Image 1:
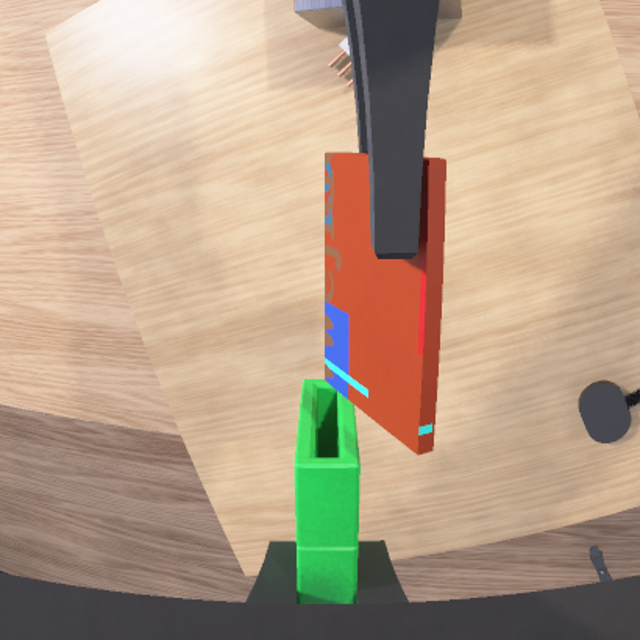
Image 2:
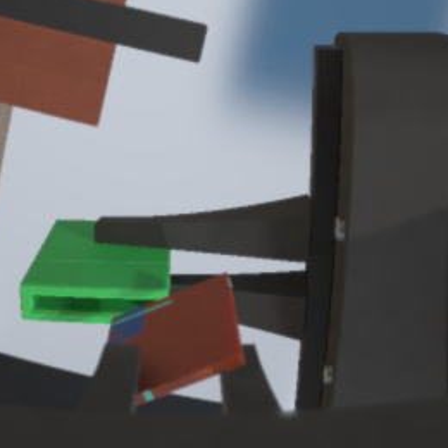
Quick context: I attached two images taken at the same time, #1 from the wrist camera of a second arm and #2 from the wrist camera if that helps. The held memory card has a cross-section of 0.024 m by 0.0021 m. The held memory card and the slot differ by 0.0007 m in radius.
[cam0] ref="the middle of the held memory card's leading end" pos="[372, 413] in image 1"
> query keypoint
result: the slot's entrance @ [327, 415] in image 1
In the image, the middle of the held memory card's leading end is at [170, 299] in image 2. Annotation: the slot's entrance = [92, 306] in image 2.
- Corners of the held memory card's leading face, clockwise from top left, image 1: [324, 381], [338, 379], [433, 452], [417, 456]
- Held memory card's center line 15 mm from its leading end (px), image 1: [375, 298]
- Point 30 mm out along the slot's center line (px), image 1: [326, 221]
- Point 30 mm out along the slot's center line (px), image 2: [70, 381]
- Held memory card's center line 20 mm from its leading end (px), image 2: [168, 350]
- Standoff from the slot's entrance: 8 mm
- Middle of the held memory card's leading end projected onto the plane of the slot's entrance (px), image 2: [171, 283]
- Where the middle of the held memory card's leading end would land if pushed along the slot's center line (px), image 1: [370, 467]
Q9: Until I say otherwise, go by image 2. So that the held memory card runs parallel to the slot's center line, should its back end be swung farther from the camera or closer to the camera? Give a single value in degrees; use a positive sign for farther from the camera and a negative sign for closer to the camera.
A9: 0
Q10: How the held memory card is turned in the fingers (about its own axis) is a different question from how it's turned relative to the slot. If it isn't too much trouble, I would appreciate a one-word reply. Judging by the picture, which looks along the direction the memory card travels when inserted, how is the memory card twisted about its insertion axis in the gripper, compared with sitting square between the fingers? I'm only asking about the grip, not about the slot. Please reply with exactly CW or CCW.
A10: CCW
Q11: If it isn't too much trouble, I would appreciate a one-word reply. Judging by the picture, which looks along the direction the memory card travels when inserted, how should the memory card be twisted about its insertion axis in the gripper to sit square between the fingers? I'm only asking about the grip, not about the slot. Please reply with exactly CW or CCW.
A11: CW
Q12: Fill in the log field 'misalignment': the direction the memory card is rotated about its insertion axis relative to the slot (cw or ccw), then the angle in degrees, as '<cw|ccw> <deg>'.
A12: ccw 25
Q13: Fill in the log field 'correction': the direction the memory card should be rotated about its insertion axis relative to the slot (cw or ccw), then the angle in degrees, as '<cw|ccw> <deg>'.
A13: cw 25
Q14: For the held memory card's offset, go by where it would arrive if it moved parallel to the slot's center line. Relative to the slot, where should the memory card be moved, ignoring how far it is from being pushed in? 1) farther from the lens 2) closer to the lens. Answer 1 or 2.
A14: 1
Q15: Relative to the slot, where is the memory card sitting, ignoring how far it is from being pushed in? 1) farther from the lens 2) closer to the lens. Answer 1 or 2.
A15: 2
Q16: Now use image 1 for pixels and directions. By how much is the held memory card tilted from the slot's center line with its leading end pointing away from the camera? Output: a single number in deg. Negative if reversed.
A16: 0
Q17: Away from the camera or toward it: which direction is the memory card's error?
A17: Toward the camera.
